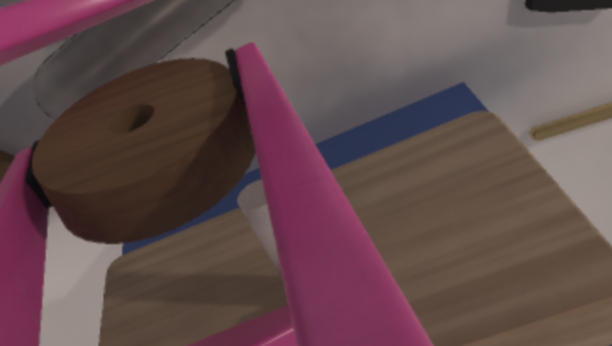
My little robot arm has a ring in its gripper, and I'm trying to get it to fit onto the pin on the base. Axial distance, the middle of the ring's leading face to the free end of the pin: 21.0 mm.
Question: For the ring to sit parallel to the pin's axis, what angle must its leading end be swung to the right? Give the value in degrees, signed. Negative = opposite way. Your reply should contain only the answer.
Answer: +5
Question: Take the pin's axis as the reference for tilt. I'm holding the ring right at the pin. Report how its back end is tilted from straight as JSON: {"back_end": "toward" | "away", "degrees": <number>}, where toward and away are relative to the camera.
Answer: {"back_end": "toward", "degrees": 2}
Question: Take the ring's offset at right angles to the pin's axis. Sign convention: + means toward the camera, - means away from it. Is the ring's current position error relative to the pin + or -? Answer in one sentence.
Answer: The error is +.
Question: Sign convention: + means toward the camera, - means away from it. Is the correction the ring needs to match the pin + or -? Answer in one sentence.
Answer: The correction is -.
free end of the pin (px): (256, 194)
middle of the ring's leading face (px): (155, 167)
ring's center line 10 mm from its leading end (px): (136, 129)
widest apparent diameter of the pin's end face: 42 px
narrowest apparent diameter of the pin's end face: 25 px
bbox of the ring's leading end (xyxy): [59, 104, 257, 245]
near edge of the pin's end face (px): (264, 204)
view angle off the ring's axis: 59 degrees
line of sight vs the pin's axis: 54 degrees
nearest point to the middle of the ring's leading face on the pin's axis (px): (216, 122)
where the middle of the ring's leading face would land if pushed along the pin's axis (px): (200, 237)
